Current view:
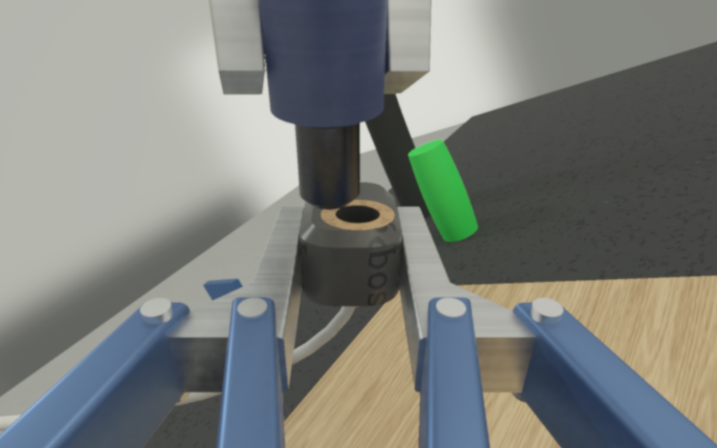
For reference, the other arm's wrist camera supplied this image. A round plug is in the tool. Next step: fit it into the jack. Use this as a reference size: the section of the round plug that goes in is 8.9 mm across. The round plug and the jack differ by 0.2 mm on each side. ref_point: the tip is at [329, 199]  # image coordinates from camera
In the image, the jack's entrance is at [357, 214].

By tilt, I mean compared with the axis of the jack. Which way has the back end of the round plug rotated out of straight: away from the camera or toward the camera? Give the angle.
Toward the camera, 7°

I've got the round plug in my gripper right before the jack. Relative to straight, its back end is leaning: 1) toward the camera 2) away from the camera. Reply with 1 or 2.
1

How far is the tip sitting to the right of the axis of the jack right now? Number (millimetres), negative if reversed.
-4.8

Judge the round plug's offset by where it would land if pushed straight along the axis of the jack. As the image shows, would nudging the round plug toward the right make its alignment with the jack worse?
No

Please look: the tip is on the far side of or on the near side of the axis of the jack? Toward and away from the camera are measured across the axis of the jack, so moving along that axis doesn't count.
Near side

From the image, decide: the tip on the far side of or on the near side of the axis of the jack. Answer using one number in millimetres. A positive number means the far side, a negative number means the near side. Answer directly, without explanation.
-25.6

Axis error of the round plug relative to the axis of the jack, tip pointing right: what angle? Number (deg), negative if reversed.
1

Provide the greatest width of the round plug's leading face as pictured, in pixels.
42 px

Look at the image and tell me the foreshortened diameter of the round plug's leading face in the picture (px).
21 px

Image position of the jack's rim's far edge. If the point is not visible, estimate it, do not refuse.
[357, 205]

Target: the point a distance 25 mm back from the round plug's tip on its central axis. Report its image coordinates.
[324, 16]

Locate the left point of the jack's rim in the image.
[335, 214]

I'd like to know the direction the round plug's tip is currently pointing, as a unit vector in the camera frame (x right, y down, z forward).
[0.01, 0.84, 0.55]

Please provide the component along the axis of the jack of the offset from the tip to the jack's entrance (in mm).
13.9 mm

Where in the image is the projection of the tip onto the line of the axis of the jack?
[358, 148]

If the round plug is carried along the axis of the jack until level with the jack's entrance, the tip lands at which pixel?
[331, 279]

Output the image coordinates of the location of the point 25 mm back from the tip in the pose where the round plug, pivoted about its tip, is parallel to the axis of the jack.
[326, 14]
